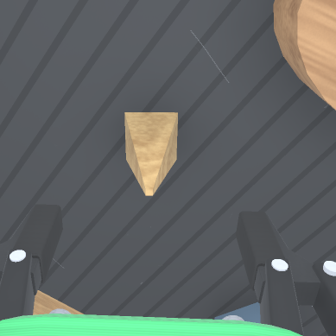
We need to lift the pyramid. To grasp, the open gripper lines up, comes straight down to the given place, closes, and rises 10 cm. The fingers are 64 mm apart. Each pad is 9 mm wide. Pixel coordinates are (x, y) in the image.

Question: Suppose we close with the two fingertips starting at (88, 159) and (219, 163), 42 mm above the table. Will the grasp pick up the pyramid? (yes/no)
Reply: yes
